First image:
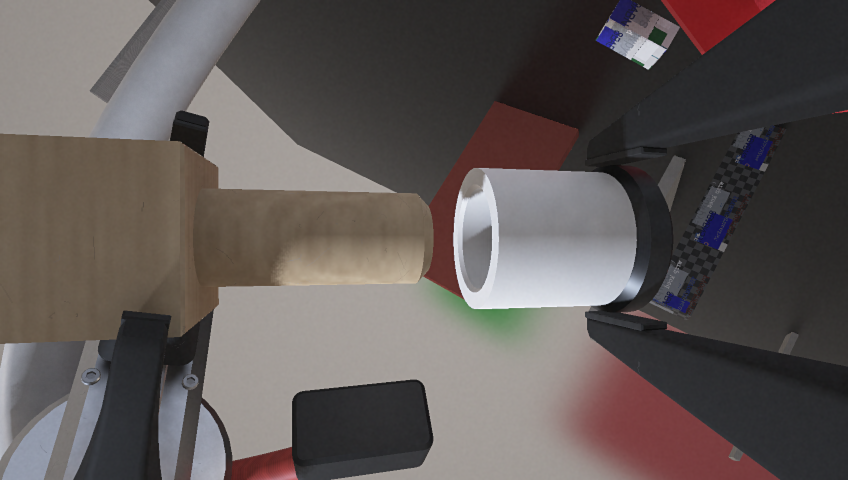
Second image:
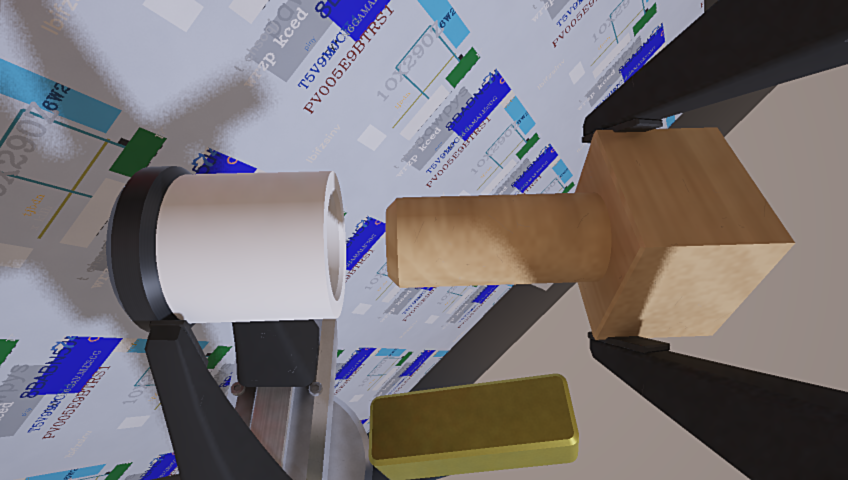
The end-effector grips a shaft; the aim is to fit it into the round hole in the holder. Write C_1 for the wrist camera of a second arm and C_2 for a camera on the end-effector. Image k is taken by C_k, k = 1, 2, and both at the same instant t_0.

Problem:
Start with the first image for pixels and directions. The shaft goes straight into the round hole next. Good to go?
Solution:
Yes. It's lined up and straight, so guide it straight in.
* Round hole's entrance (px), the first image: [473, 238]
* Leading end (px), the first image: [425, 238]
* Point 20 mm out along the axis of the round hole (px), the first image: [365, 238]
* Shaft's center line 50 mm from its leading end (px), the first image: [119, 237]
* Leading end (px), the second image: [387, 242]
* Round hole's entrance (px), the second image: [336, 244]
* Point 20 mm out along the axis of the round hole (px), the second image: [447, 241]
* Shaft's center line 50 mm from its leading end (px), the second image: [661, 234]
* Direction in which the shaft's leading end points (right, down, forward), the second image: [-1.00, 0.03, -0.03]
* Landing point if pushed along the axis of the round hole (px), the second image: [336, 244]
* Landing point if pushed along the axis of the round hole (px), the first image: [473, 238]
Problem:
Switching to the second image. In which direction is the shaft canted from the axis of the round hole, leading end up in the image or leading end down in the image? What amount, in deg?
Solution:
0°
